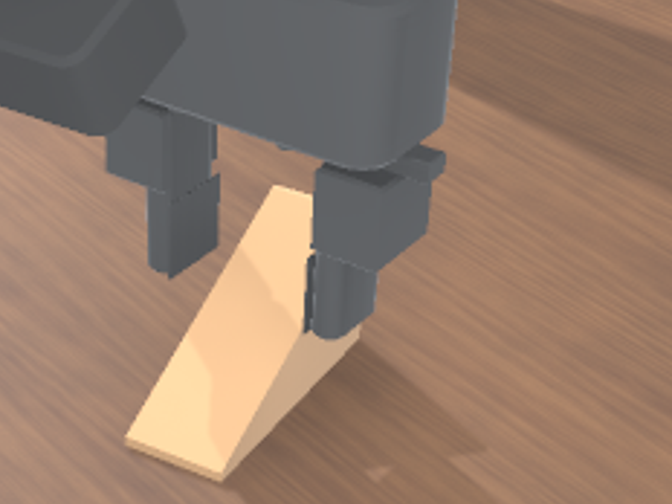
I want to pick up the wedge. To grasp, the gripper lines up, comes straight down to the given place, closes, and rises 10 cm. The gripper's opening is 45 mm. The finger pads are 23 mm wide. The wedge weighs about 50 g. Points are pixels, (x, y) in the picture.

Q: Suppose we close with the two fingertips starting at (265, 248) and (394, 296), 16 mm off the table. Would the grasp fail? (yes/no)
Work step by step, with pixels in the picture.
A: Way in: clear.
The fingers overlap it by 26 mm from their tips.
Width at the pads: 30 mm
Once gripped, the pads press on it head-on.
Weight: about 50 g
Center of mass: (269, 327), 27 mm horizontally from the middle of where it's gripped
The pads can hold that.
Answer: no
